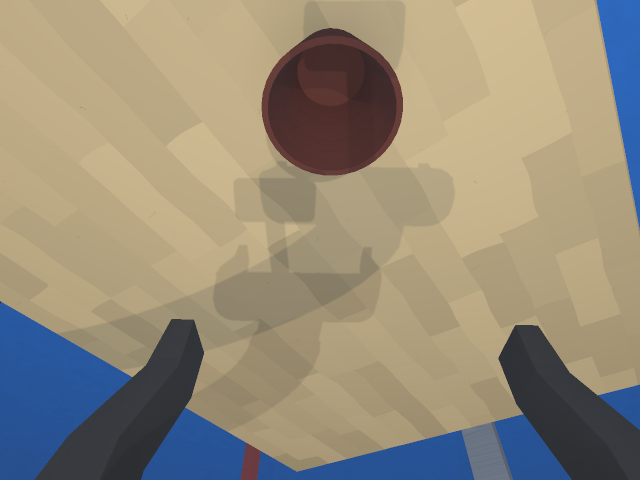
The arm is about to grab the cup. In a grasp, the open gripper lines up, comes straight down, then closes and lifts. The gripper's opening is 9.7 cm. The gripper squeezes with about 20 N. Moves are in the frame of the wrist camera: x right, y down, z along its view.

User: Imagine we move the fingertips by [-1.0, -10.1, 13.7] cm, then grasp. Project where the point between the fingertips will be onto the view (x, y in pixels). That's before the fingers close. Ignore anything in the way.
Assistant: [321, 136]

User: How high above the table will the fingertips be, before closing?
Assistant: 4.5 cm

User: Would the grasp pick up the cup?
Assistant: No

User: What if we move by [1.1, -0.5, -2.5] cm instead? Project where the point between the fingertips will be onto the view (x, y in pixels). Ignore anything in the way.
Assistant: [404, 345]

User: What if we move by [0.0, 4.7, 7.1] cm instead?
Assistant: [340, 397]
